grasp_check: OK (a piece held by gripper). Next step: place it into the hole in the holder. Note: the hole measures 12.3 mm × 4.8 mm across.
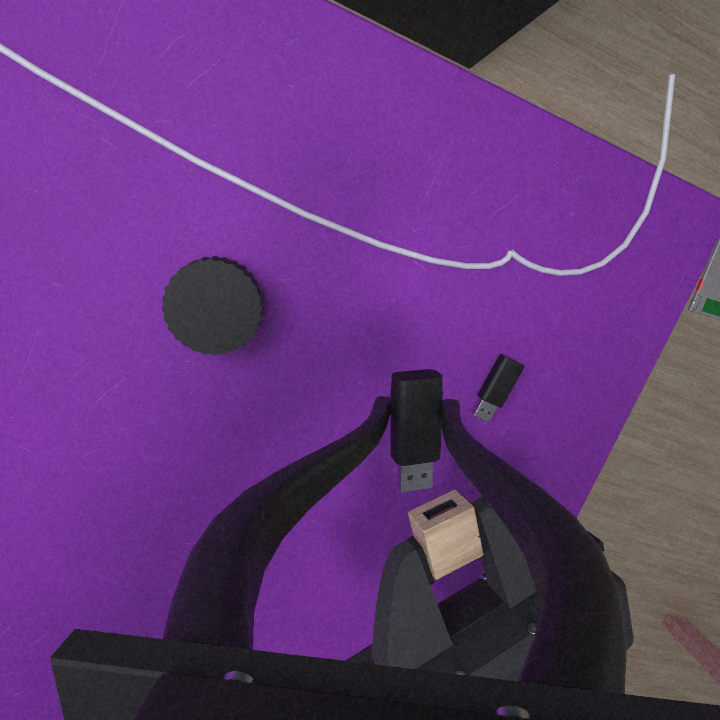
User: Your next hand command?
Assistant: Swing the piece's rear end 13 deg to the left and 5 deg nearer to the camera, pivoting on its tip. Turn it 6 deg anticlockwise, as seen from its rear end. Move the piece 7.2 mm to the right and 1.9 mm nearer to the camera. Then push it straight in.

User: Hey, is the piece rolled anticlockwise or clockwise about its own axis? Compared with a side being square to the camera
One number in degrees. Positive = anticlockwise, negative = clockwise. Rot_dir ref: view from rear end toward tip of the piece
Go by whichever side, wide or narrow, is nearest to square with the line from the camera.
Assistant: +21

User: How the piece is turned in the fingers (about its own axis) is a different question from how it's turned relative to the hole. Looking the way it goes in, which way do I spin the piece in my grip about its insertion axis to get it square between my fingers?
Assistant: Clockwise

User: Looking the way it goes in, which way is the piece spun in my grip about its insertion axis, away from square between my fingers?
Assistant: Counterclockwise
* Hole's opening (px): (440, 509)
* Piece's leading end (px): (414, 487)
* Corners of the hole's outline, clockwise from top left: (422, 513), (451, 499), (458, 505), (428, 520)
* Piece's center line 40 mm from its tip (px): (416, 382)
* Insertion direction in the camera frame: [0.24, 0.90, 0.37]
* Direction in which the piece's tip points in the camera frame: [0.01, 0.96, 0.29]
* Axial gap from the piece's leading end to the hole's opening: 10.3 mm
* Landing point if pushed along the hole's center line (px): (420, 510)
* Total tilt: 14 deg
